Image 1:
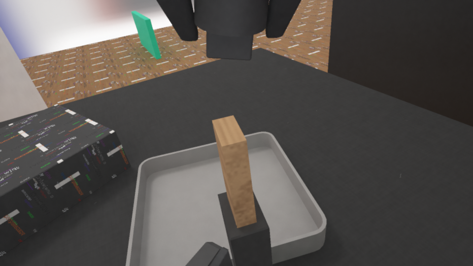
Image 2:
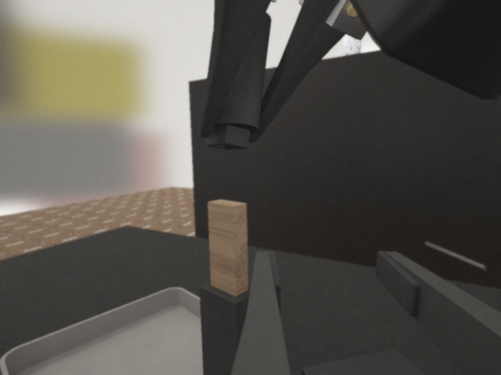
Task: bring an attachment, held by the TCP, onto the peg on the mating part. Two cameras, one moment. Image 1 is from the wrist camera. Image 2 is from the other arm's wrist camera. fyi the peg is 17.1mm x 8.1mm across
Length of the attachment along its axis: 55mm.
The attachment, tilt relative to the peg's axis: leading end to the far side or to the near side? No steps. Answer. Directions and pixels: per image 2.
near side

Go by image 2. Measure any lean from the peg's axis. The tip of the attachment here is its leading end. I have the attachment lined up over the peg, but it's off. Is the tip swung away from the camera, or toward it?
Toward the camera.

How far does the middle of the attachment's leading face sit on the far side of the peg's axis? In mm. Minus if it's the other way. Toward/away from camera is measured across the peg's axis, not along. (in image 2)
7

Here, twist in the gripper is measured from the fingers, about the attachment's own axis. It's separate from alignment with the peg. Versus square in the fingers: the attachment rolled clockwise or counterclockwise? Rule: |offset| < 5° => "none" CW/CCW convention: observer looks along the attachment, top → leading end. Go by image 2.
none

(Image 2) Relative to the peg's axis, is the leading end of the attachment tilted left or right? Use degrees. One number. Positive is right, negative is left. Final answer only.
-9

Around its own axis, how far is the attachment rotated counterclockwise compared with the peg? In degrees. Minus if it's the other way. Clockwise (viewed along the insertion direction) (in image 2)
-14
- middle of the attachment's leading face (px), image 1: [228, 49]
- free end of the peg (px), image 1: [228, 129]
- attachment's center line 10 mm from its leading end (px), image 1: [230, 14]
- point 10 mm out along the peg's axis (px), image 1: [223, 103]
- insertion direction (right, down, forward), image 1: [0.12, 0.83, 0.55]
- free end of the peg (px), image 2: [226, 202]
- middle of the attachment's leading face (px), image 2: [225, 147]
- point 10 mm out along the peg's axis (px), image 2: [226, 180]
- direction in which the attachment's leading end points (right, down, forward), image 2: [-0.12, 0.99, 0.01]
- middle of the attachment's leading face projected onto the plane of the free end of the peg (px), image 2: [227, 199]
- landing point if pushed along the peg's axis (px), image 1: [238, 118]
